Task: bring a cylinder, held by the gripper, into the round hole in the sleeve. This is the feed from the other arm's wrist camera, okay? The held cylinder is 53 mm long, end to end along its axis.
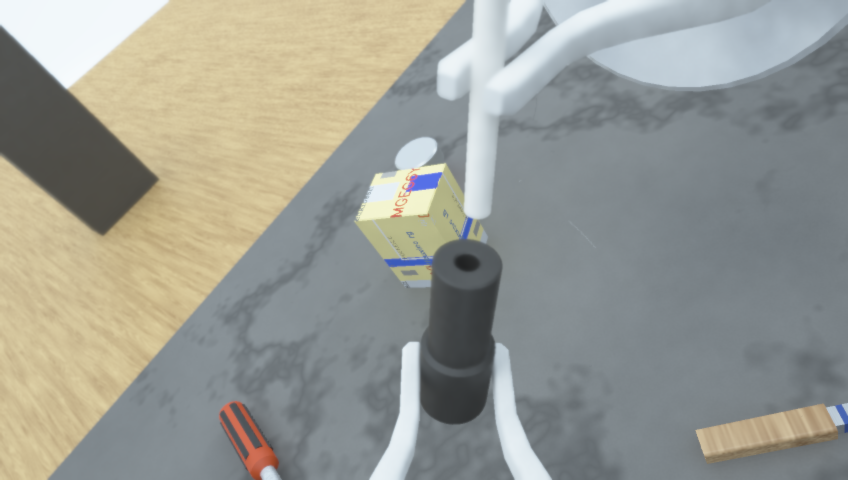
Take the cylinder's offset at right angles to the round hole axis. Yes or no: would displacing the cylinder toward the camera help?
No
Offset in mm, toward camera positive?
4.0 mm
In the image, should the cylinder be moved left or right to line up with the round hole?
Left
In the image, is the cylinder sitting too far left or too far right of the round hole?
Right
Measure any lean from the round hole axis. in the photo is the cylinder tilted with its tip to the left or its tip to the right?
right
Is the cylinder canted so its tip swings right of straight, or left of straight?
Right
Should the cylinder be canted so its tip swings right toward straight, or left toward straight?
Left
